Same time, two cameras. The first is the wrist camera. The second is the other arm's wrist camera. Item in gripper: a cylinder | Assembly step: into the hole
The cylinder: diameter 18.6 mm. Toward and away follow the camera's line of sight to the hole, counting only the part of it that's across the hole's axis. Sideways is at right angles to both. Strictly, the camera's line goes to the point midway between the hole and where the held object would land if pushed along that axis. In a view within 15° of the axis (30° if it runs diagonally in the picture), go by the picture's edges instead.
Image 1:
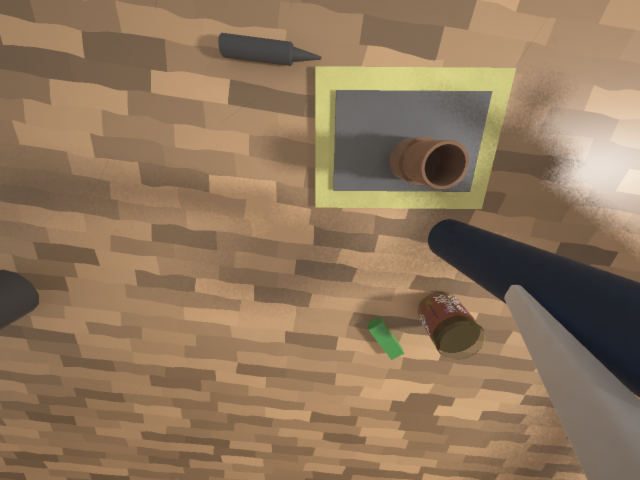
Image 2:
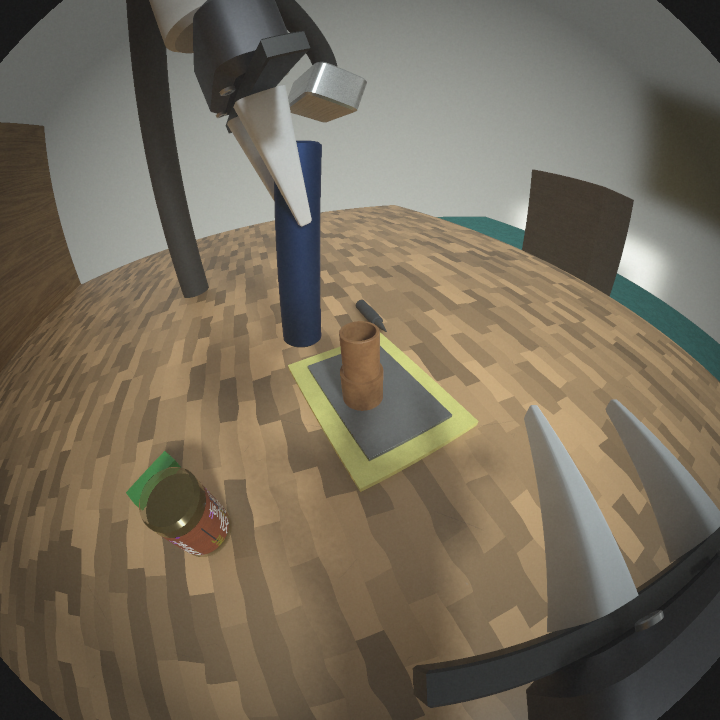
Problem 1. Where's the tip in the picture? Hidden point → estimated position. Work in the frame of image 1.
(446, 237)
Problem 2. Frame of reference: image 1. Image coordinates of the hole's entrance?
(445, 165)
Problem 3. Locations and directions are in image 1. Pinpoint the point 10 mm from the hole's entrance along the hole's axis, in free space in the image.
(455, 167)
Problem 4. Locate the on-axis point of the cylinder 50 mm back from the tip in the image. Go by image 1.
(531, 280)
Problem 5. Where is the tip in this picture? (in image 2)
(302, 338)
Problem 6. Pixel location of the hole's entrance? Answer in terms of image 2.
(359, 331)
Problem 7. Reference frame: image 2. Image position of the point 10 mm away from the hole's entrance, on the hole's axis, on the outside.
(358, 315)
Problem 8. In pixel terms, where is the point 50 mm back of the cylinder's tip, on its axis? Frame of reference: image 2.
(297, 236)
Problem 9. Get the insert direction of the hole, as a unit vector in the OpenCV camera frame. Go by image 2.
[0.05, 0.78, 0.62]
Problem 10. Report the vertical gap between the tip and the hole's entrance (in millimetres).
8.8 mm
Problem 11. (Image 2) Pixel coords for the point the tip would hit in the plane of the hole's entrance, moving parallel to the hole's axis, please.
(305, 352)
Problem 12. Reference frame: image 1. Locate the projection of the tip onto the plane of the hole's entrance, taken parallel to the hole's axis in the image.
(438, 231)
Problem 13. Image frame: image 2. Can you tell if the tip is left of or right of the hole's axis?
left
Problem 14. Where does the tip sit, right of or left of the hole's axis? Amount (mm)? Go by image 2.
left, 29.6 mm
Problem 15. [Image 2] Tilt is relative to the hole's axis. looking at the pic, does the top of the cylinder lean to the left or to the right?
right
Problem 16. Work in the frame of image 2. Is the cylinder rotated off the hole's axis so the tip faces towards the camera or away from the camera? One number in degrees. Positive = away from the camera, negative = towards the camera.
-2
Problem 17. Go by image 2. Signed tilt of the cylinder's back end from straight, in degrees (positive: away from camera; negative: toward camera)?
+2°
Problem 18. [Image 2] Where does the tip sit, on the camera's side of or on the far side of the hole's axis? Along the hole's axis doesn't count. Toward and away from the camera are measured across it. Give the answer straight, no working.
camera's side
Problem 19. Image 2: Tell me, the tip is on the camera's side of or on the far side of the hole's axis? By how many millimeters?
camera's side, 13.8 mm
